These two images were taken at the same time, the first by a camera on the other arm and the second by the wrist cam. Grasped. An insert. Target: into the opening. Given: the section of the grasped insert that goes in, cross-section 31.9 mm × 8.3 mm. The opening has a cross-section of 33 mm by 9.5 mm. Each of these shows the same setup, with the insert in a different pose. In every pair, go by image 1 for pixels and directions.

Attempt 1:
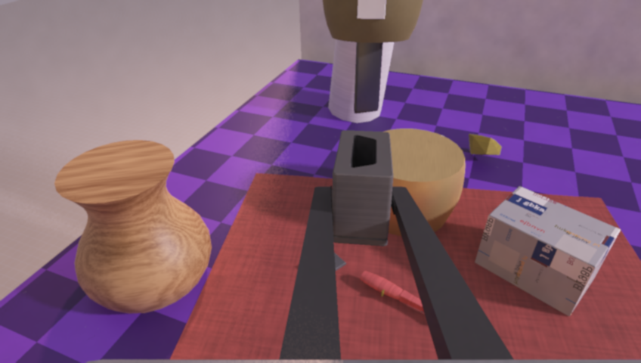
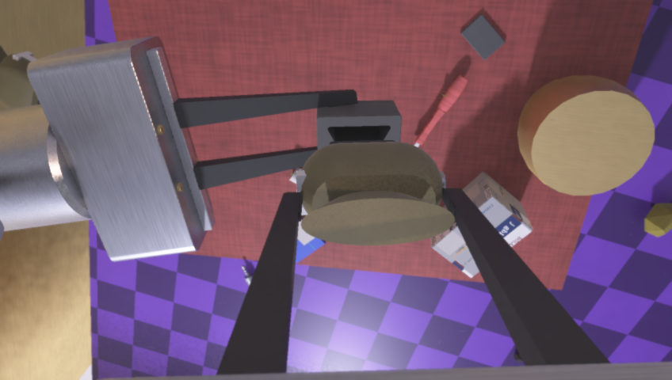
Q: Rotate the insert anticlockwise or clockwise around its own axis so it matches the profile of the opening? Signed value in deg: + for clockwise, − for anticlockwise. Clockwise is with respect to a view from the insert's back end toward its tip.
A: 0
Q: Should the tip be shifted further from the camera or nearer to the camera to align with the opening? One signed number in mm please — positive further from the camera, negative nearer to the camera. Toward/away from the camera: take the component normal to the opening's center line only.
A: 0.0

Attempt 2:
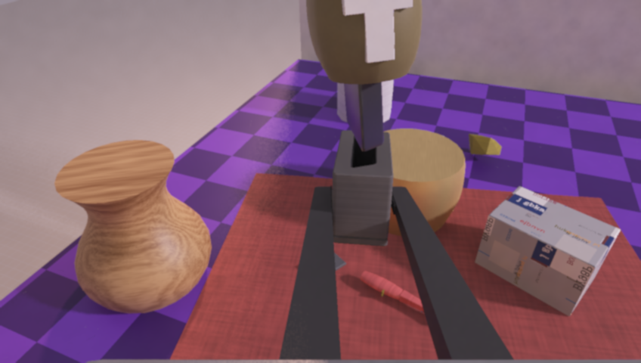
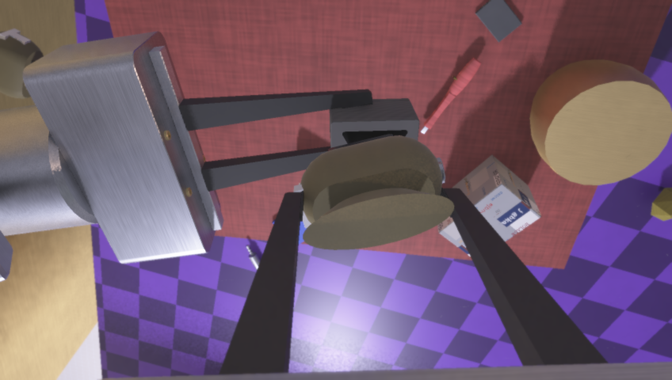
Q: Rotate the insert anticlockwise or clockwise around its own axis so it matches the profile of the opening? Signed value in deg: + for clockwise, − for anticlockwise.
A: 13
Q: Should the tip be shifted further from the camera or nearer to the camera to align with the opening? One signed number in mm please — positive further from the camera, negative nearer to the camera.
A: 7.5

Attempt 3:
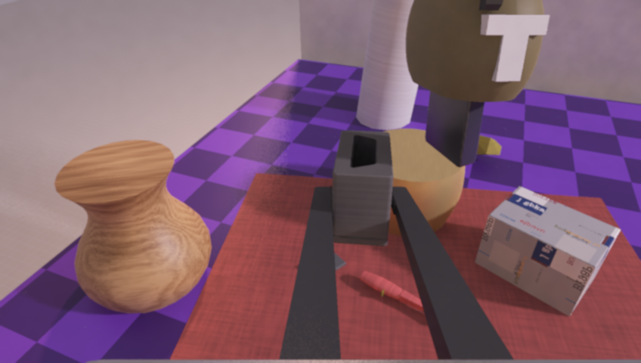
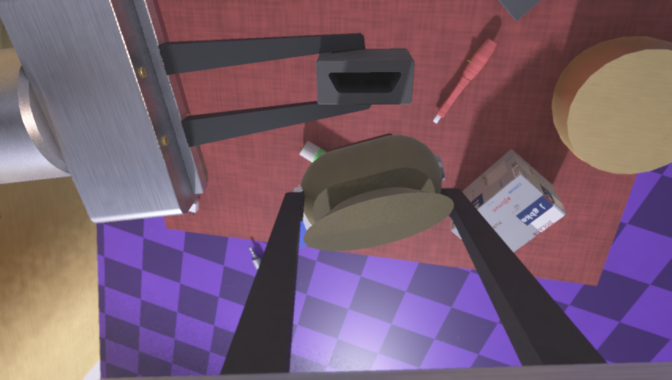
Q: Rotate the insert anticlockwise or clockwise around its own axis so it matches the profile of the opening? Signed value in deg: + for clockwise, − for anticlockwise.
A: 15
